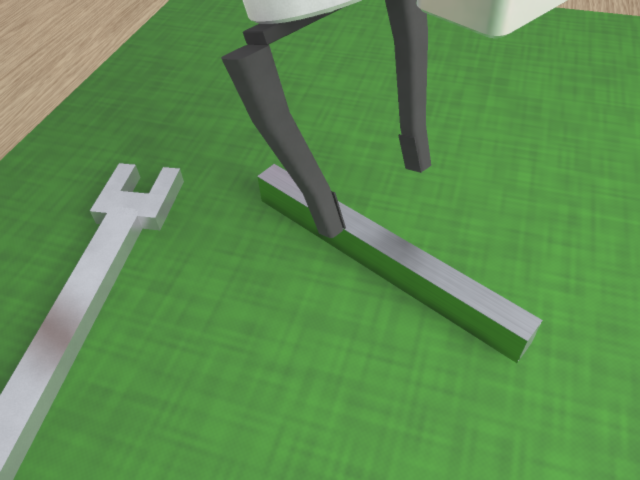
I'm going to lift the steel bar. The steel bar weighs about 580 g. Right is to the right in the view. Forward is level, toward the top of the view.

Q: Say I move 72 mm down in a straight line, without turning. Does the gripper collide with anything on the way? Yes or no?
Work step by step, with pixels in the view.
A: Path of the gripper's tip: [377, 197] to [373, 274]
Height above the table: 52 mm to -20 mm
After 51 mm, a finger hits the table at [329, 281].
Answer: Yes
